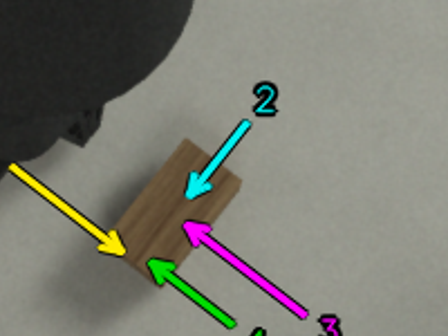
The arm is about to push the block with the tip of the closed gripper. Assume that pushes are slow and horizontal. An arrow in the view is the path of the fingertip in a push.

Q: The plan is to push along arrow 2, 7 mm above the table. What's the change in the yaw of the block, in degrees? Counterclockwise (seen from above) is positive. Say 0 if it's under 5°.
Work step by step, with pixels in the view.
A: The push goes from [246, 123] to [190, 194].
In the view, it goes mostly down.
The center of mass is at [173, 214].
The push's line passes through the center of mass.
Pushing down, through the center of mass, slides it with almost no turn.
Answer: 0
